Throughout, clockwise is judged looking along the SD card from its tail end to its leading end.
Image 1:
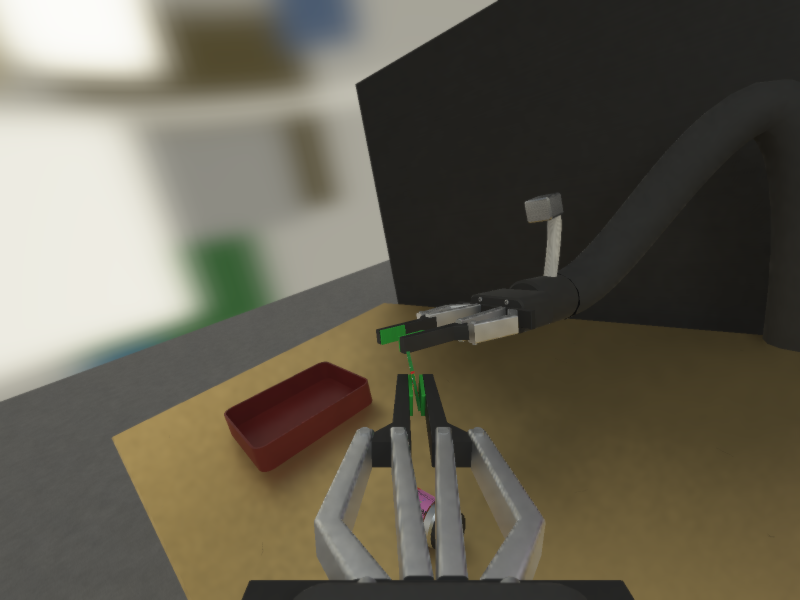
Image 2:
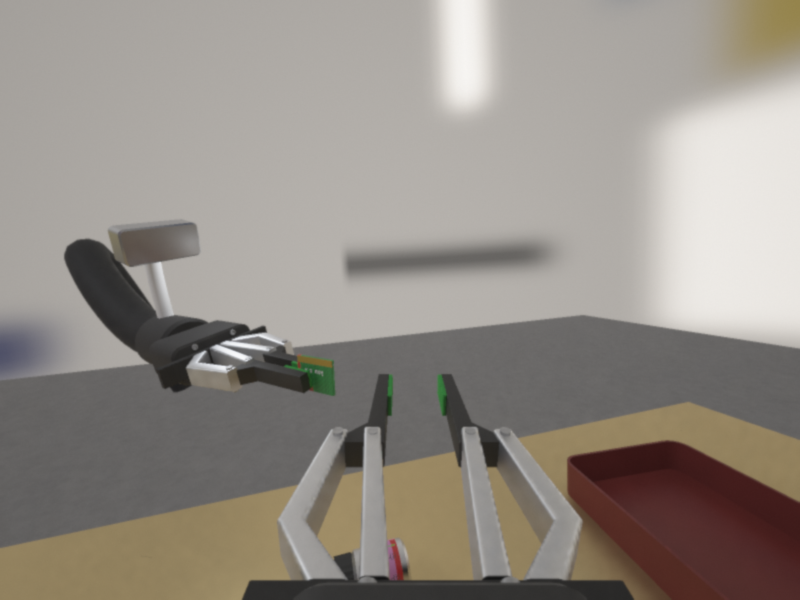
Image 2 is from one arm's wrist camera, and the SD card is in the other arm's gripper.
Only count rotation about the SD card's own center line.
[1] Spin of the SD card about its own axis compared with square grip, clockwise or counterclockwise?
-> Counterclockwise

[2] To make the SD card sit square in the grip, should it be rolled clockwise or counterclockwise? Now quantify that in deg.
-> 11° clockwise

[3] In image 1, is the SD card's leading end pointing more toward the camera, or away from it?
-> Away
